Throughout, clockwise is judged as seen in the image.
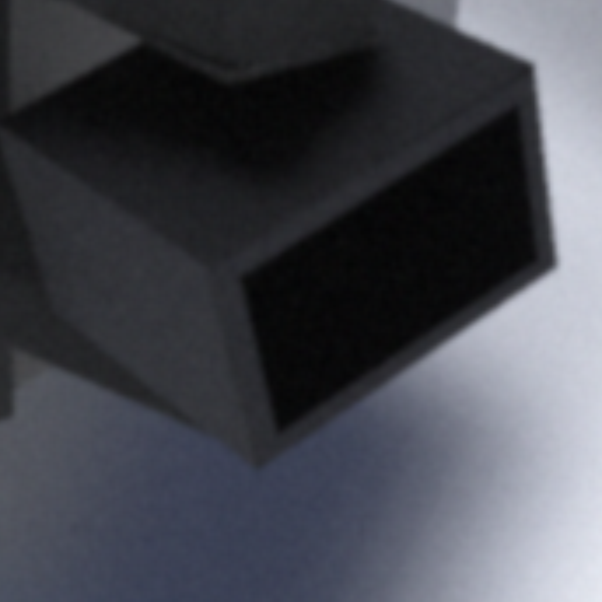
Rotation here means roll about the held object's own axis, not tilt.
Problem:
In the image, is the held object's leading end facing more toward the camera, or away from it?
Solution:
Toward
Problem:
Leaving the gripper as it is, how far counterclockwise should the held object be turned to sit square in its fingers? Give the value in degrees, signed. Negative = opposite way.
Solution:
-16.8
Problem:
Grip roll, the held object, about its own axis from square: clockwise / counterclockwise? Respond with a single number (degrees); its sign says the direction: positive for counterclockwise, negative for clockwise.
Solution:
16.8
